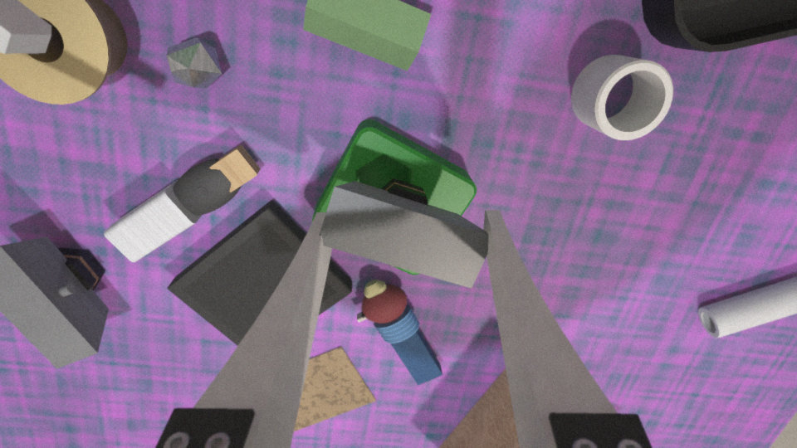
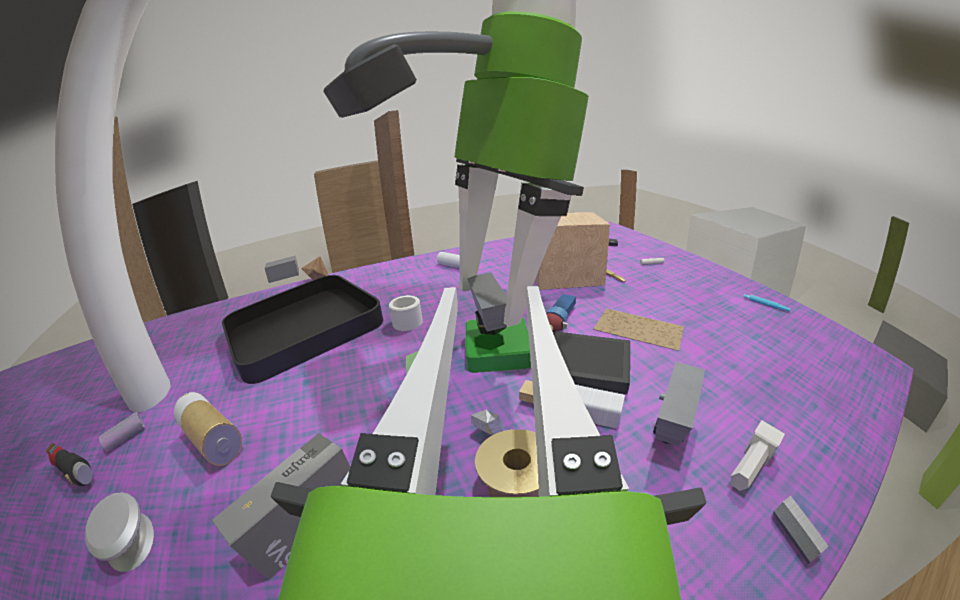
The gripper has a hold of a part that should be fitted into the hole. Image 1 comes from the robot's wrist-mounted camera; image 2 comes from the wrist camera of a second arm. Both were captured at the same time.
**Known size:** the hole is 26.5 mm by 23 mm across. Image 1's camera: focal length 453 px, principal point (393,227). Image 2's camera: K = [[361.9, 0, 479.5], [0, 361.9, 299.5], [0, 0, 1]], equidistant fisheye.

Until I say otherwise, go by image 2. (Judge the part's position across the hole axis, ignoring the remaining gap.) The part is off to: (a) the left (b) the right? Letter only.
b

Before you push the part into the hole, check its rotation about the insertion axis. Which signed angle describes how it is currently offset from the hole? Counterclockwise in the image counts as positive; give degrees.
+10°

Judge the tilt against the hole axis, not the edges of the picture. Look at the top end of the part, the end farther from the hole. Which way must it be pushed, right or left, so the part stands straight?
Right

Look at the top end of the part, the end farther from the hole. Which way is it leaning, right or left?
Left

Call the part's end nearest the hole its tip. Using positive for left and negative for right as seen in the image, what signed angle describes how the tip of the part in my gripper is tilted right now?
-4°

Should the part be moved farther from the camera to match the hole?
No
